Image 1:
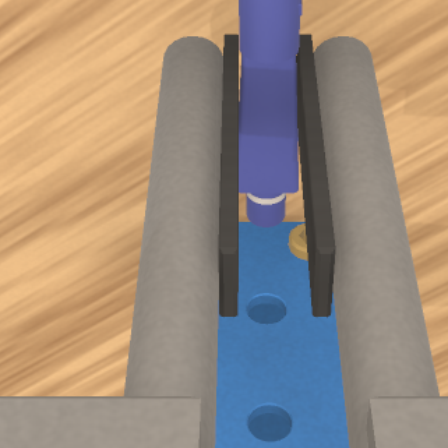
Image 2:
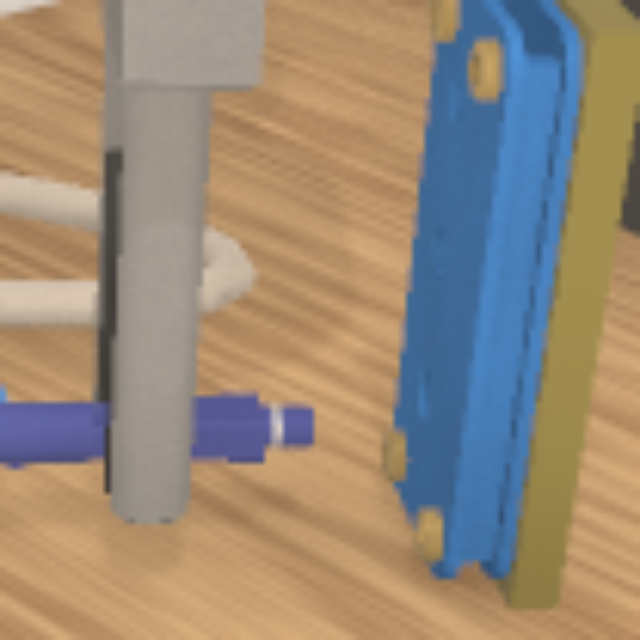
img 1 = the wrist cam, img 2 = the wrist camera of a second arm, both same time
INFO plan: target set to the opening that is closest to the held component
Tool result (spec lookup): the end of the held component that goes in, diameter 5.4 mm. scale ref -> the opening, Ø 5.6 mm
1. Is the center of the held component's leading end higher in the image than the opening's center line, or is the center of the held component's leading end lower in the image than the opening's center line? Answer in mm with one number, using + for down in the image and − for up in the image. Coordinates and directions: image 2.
3.6

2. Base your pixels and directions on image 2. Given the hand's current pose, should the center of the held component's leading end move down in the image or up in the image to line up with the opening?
Up

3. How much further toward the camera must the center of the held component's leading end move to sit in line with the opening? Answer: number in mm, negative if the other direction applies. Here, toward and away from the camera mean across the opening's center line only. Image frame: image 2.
1.8

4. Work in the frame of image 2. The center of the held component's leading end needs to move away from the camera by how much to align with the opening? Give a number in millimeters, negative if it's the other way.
-1.8

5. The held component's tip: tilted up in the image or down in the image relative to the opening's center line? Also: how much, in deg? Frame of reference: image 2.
0 degrees

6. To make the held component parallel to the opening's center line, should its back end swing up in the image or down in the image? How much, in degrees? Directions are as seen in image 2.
0 degrees
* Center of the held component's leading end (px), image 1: (265, 215)
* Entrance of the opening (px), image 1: (266, 308)
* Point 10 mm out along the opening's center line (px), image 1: (267, 257)
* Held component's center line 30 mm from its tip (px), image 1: (269, 29)
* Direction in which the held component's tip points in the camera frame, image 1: [0.00, 0.82, 0.57]
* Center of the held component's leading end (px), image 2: (310, 425)
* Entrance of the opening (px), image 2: (424, 394)
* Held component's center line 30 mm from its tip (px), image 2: (69, 432)
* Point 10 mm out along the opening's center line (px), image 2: (346, 395)
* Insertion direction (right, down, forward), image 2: [0.98, -0.03, 0.21]
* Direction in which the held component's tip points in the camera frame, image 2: [0.98, -0.03, 0.21]
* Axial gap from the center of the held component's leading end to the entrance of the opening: 14.2 mm
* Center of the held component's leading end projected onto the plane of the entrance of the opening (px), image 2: (421, 422)
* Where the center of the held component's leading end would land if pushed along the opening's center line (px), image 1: (264, 288)
